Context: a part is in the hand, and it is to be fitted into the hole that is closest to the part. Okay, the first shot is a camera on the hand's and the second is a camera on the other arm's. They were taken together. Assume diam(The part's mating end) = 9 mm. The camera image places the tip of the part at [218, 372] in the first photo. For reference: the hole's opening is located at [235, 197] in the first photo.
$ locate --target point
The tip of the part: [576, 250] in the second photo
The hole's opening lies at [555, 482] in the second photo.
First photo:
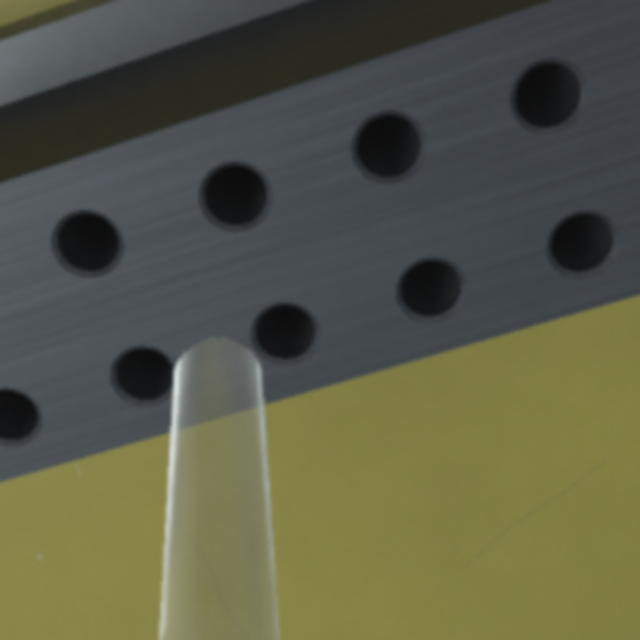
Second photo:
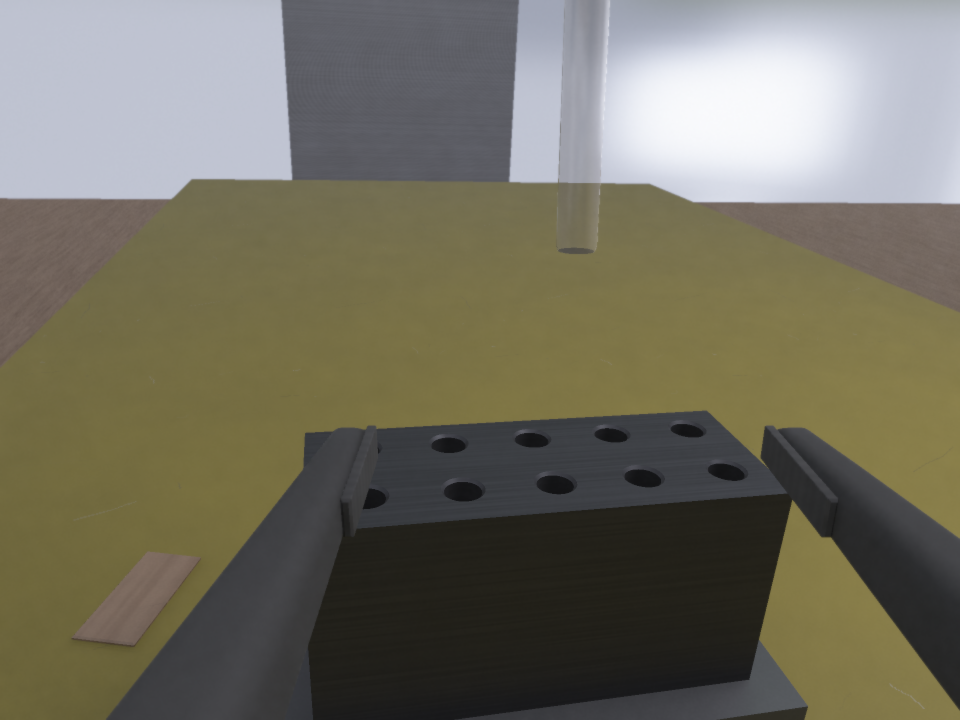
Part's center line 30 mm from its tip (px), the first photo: [219, 556]
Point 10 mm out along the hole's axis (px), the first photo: [233, 219]
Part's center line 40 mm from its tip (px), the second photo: [584, 53]
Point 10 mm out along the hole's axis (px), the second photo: [558, 447]
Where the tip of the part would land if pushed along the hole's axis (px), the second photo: [555, 484]
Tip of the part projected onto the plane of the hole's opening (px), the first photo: [235, 189]

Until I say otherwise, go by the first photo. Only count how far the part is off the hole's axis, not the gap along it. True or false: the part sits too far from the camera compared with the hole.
False

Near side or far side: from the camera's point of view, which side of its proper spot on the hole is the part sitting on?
Near side

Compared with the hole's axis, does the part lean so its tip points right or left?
Left

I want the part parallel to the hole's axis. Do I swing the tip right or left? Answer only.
Right

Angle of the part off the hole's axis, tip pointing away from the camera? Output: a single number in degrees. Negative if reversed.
-3

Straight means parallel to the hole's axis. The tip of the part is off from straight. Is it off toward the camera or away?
toward

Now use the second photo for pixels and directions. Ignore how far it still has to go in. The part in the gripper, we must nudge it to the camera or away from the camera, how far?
Away from the camera, 1 mm.

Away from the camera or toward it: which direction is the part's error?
Toward the camera.

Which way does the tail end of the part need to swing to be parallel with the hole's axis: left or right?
Right
